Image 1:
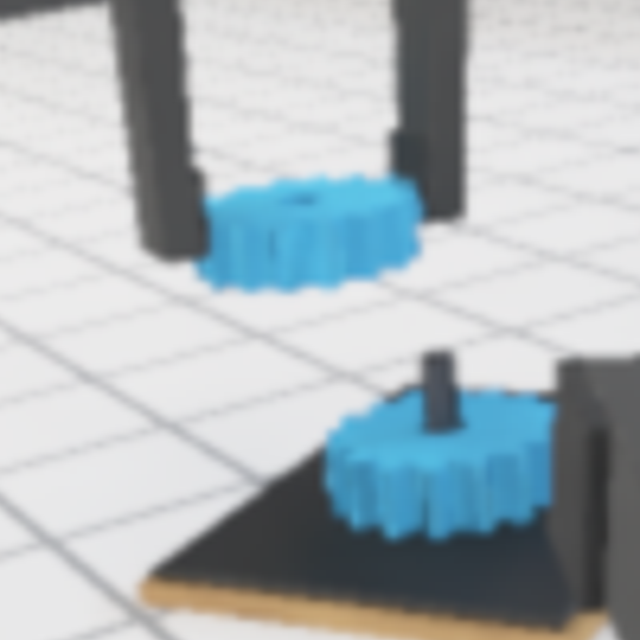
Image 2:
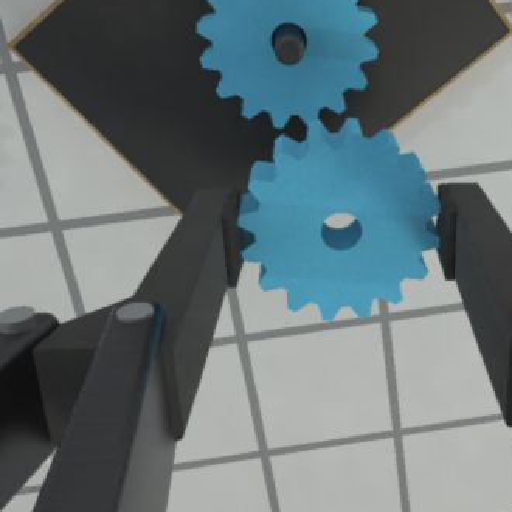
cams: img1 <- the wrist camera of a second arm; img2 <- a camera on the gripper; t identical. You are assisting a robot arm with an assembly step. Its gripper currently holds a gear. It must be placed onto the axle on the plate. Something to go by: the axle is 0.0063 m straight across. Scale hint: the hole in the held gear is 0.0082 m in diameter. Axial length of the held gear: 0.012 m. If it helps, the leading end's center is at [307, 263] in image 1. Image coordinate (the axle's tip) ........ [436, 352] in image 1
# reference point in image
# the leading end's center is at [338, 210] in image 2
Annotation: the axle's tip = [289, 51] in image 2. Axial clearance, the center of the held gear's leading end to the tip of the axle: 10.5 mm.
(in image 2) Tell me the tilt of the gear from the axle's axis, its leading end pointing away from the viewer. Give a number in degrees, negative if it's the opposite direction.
0
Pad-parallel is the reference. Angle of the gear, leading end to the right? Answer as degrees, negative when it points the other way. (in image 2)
-2
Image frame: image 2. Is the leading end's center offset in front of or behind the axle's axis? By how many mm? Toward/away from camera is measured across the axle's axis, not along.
Behind, 33 mm
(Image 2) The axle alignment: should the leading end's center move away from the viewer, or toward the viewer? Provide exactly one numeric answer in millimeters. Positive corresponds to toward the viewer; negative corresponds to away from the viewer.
33
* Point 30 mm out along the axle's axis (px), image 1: [419, 174]
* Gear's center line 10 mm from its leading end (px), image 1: [302, 208]
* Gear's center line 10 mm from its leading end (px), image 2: [340, 228]
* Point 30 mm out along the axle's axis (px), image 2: [290, 81]
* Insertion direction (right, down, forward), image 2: [-0.11, -0.38, 0.92]
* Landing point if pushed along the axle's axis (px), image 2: [335, 193]
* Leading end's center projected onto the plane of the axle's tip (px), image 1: [314, 320]
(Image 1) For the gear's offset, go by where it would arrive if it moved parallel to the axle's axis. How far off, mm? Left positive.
20 mm
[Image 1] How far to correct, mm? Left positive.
-20 mm
